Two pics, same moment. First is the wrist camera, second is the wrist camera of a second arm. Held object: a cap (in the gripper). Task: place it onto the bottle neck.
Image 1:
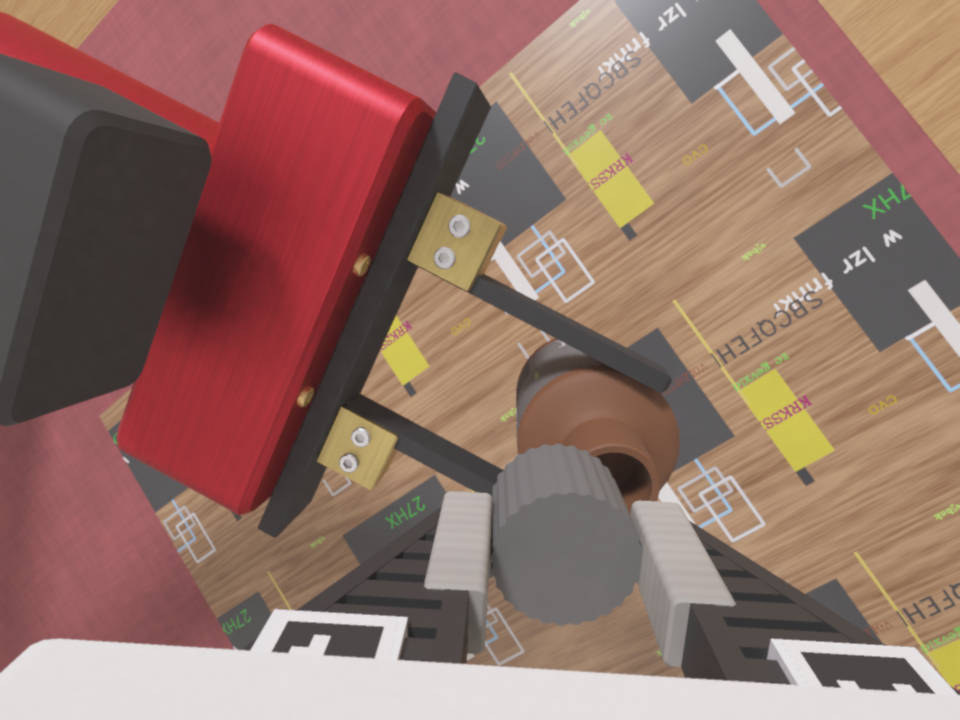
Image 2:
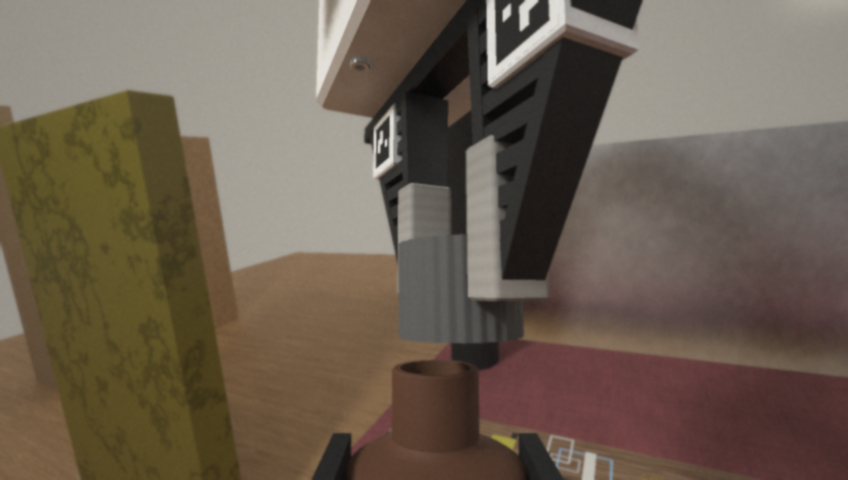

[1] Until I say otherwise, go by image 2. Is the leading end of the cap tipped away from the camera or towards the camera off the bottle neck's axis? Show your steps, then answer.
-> If it were straight, the cap would be seen about 83° from end-on
It's seen about 85° from end-on
Its rear end leans 85 - 83 = 2° away from the camera, so its leading end points towards the camera
So: Towards
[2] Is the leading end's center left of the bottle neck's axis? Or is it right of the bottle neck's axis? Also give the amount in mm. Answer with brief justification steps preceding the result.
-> Leading end at (460, 336), bottle neck at (435, 367)
Gap along the axis ≈ 8.6 mm
Pushed straight on, it lands at (461, 379)
Its miss has a component of 25.6 px right
Scale that way ≈ 4.56 px/mm
Offset = 25.6 / 4.56 = 5.6 mm
So: Right, 5.6 mm
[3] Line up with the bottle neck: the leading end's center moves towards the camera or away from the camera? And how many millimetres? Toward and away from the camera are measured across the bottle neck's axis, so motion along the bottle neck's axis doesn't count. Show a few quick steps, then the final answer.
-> Image 2: leading end at (460, 336), bottle neck at (435, 367)
Image 1: leading end at (554, 502), bottle neck at (612, 488)
Let g be the gap along the axis, d the offset away from image 2's camera, and s the offset to the right in image 2
s ≈ 5.6 mm
In image 2 it looks 6.1 mm out along the axis: 0.98 g + 0.19 d - 0.01 s = 6.1
In image 1 it looks -11.9 mm across the axis (right is positive): 0.64 d - 0.77 s = -11.9
Solving: g = 8.6 mm, d = -11.9 mm
So: Away, 11.9 mm
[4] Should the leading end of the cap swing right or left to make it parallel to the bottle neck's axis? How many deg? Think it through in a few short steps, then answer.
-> Leading end at (460, 336)
10 mm back along its center line: (459, 287)
If it were straight, that would be at (460, 287)
The difference has a component of 0.8 px left
At about 4.77 px/mm, that's 0.8 / 4.77 = 0.2 mm
Its rear end leans asin(0.2 / 10) = 1° that way, so its leading end points right
So: Left, 1 degree
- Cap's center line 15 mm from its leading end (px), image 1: (563, 546)
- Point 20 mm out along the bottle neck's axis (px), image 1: (632, 541)
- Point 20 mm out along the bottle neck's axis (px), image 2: (435, 281)
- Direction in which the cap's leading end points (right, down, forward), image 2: [0.02, 0.99, -0.14]
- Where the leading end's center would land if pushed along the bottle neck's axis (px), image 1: (551, 482)
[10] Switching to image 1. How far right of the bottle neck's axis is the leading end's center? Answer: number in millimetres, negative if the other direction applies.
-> -12.4
